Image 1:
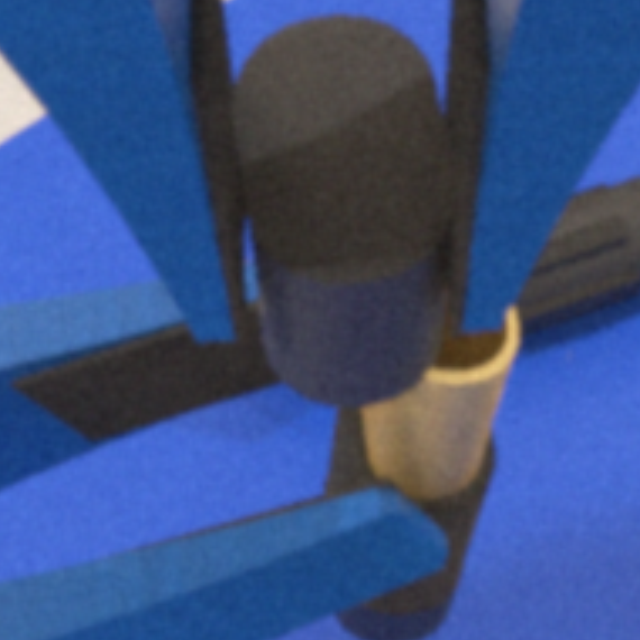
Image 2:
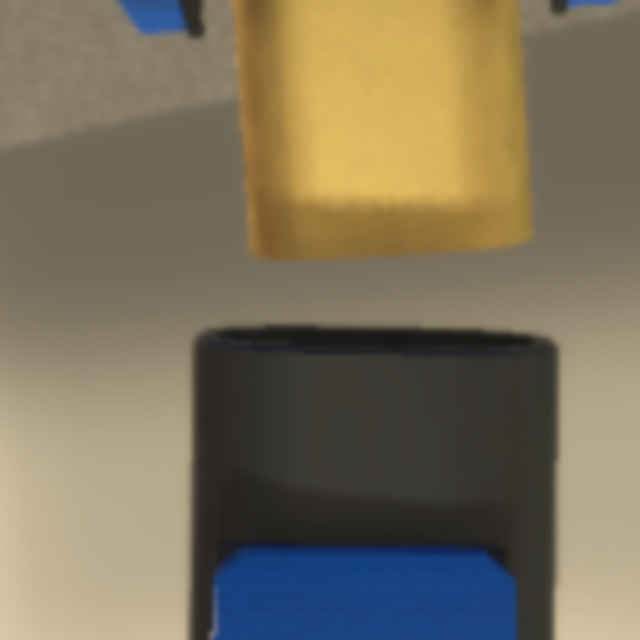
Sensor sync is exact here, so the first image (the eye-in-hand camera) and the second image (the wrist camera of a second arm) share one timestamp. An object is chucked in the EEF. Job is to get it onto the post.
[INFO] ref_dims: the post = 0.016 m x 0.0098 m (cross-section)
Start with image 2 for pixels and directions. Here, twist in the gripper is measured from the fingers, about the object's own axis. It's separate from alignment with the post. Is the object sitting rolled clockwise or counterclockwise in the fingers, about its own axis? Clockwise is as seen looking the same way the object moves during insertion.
Counterclockwise
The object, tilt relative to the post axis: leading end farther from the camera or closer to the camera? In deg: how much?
5.3° farther
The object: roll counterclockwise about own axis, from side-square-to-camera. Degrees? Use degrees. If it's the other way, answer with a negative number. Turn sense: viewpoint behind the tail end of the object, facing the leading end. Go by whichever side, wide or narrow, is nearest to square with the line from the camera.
-0.1
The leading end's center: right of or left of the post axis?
Left
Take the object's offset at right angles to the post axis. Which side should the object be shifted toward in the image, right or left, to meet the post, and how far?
Right, 1.2 mm
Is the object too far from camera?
No
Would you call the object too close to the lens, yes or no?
Yes
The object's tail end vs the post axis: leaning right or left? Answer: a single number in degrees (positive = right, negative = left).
-4.6
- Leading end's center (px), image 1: (347, 288)
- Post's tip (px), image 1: (447, 291)
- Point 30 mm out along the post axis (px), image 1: (503, 52)
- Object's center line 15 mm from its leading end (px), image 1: (343, 194)
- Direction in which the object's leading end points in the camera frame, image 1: [0.05, 0.32, 0.95]
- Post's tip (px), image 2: (391, 242)
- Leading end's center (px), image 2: (375, 336)
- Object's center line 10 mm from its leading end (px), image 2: (372, 522)
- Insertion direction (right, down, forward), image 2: [-0.07, -0.99, -0.09]
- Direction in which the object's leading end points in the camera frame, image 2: [0.02, -1.00, 0.00]
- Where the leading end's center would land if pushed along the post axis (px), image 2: (371, 266)
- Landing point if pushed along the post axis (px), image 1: (343, 313)
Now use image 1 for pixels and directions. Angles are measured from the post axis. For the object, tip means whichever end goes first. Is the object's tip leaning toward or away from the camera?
It's leaning away from the camera.
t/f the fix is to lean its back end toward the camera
false
